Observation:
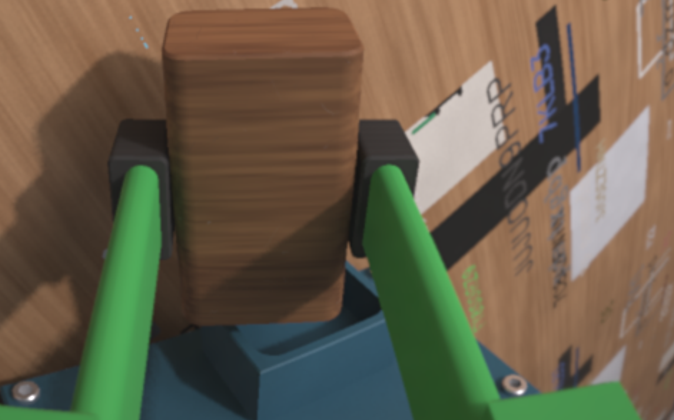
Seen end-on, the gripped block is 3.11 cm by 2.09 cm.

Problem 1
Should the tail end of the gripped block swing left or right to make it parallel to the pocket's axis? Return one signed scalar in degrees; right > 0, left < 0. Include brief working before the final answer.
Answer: Tip at x=260, y=289
50 mm back along its center line: x=261, y=64
If it were straight, that would be at x=269, y=58
The difference has a component of 7.4 px left
At about 6.0 px/mm, that's 7.4 / 6.0 = 1.2 mm
Its tail end leans asin(1.2 / 50) = 1° that way, so its tip points right
=> 1
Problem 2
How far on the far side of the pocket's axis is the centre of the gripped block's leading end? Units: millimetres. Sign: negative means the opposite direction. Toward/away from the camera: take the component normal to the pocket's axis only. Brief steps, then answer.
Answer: Tip at x=260, y=289, pocket at x=303, y=305
Gap along the axis ≈ 8.9 mm
Pushed straight in, it lands at x=258, y=320
Its miss has a component of 18.4 px towards the camera
Scale that way ≈ 3.07 px/mm
Offset = 18.4 / 3.07 = 6.0 mm
=> -6.0
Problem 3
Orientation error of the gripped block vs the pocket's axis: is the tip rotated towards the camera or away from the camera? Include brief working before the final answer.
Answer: Tip at x=260, y=289
50 mm back along its center line: x=261, y=64
If it were straight, that would be at x=269, y=58
The difference has a component of 6.3 px towards the camera
At about 2.15 px/mm, that's 6.3 / 2.15 = 2.9 mm
Its tail end leans asin(2.9 / 50) = 3° that way, so its tip points away from the camera
=> away
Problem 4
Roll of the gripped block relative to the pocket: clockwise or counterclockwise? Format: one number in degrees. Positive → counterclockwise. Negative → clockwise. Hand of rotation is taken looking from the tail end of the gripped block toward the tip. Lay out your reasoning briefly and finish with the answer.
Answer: Across its tip, its midline runs from x=186, y=290 to x=333, y=286
Matched to the pocket, that would run from x=193, y=314 to x=321, y=264
So it's rolled about 27° clockwise
=> -27
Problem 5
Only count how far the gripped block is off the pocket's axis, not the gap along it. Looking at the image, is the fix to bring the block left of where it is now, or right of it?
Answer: The fix is to bring it right.
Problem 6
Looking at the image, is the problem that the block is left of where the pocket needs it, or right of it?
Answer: It's left of it.
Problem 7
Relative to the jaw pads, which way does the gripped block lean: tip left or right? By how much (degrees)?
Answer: right, 2 degrees
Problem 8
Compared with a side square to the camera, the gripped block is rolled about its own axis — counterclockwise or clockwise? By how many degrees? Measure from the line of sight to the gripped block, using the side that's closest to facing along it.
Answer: counterclockwise, 3 degrees
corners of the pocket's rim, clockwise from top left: x=214, y=298, x=334, y=257, x=390, y=308, x=264, y=361
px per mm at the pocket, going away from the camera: 3.0
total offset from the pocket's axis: 11.0 mm
